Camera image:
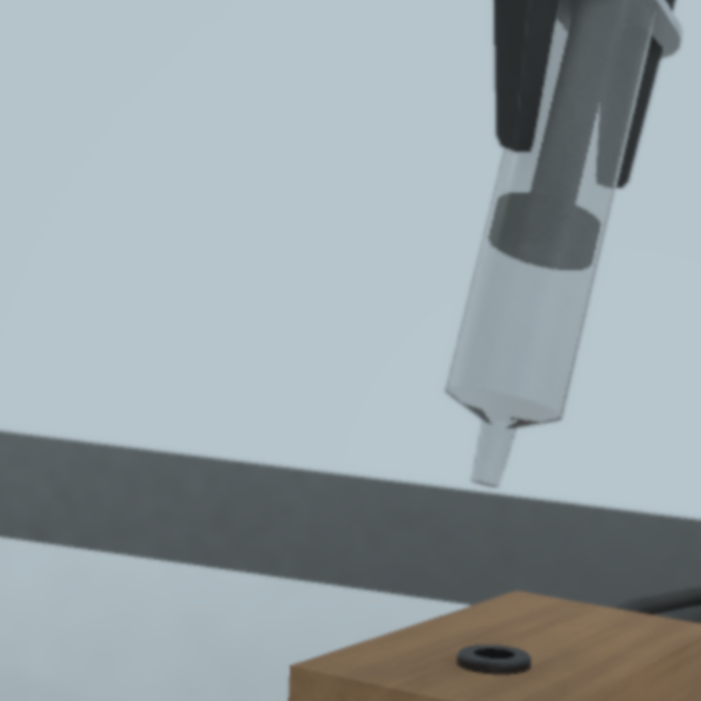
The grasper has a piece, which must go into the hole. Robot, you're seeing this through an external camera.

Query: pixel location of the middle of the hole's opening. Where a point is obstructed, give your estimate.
(494, 653)
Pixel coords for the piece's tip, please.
(484, 484)
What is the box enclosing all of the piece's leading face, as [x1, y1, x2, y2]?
[470, 480, 498, 487]
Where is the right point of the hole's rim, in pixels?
(515, 654)
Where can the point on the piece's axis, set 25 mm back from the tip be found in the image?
(522, 325)
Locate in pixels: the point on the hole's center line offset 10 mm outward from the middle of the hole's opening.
(499, 590)
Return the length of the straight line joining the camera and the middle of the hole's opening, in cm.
20.8 cm
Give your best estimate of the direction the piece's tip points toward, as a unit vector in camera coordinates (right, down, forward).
[-0.22, 0.97, -0.12]
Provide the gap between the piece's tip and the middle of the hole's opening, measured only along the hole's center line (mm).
26.6
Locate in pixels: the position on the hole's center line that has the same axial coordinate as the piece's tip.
(506, 483)
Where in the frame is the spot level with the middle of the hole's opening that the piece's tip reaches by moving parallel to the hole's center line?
(473, 655)
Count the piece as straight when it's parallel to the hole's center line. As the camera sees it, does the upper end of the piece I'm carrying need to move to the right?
No
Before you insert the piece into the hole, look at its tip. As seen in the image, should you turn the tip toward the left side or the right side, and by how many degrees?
The right side, 9 degrees
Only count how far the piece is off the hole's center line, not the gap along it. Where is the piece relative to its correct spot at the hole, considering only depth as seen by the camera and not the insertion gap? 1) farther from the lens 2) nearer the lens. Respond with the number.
2
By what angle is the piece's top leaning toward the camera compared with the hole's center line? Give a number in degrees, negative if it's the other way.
-15
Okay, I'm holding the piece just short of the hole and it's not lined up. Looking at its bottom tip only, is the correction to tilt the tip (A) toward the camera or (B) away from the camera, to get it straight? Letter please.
B
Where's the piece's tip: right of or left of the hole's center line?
left
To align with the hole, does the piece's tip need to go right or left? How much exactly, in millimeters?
3.2 mm right
